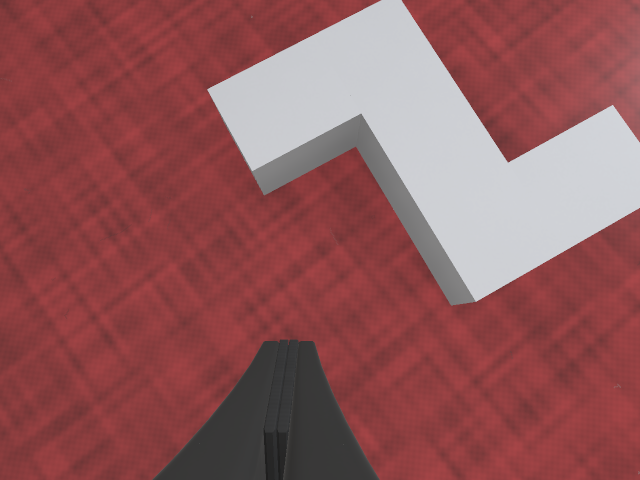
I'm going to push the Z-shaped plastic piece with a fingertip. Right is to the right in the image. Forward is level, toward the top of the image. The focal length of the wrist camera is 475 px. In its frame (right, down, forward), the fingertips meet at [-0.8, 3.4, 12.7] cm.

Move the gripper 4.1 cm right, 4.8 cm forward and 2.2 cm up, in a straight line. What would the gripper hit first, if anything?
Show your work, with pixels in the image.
Path of the gripper's tip: [289, 366] to [457, 168]
Height above the table: 1.5 cm to 3.7 cm
Nothing is in the way.
Answer: Nothing

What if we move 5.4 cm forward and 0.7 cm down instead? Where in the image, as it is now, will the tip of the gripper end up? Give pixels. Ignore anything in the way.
[293, 179]

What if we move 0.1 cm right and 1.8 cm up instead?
[288, 373]

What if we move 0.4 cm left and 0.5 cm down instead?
[275, 364]

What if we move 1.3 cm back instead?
[289, 417]
